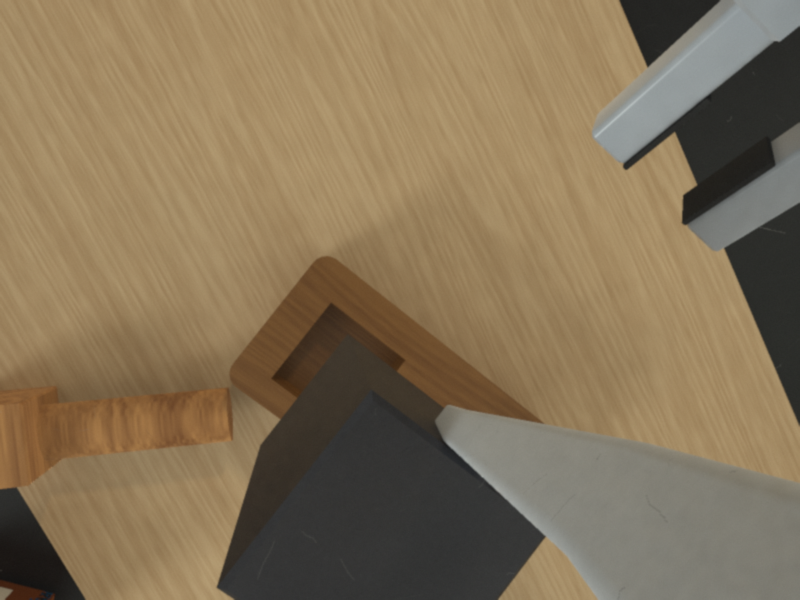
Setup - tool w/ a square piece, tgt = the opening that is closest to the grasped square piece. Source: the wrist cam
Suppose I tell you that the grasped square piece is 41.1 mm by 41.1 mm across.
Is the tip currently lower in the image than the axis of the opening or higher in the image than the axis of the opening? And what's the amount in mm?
1.7 mm lower
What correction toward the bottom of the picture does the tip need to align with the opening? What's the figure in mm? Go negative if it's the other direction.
-1.7
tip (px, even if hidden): (359, 428)
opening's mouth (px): (339, 369)
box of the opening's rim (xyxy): [270, 302, 405, 434]
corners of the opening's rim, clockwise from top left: (331, 302), (405, 360), (347, 434), (270, 378)
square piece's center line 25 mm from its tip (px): (365, 455)
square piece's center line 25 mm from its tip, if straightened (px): (365, 455)
